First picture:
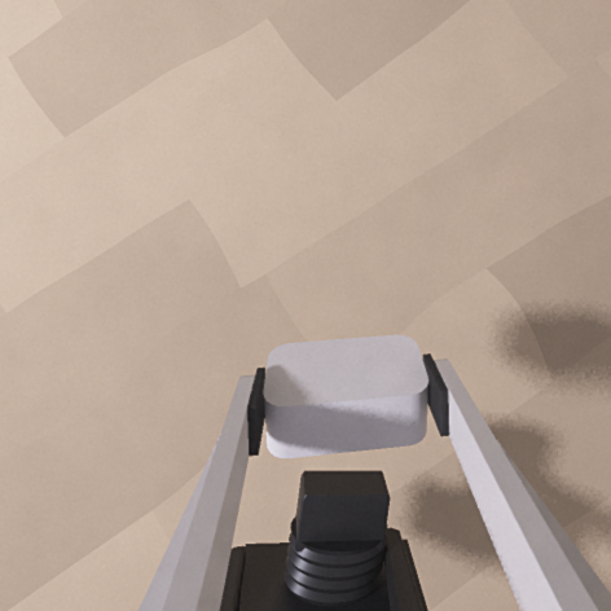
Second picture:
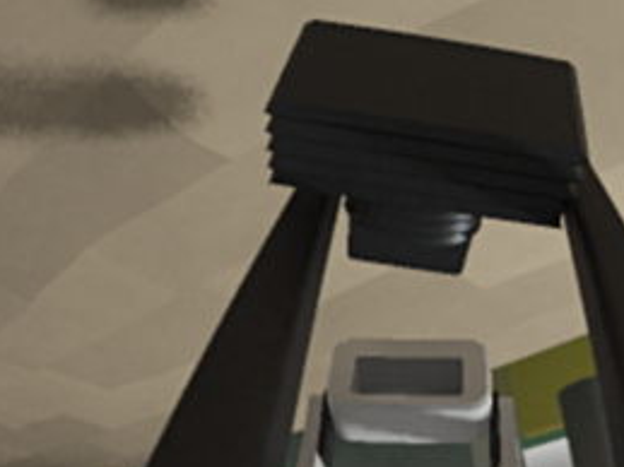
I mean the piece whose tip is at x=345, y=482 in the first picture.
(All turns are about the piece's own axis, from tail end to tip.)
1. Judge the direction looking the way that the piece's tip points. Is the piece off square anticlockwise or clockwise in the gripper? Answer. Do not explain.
Clockwise
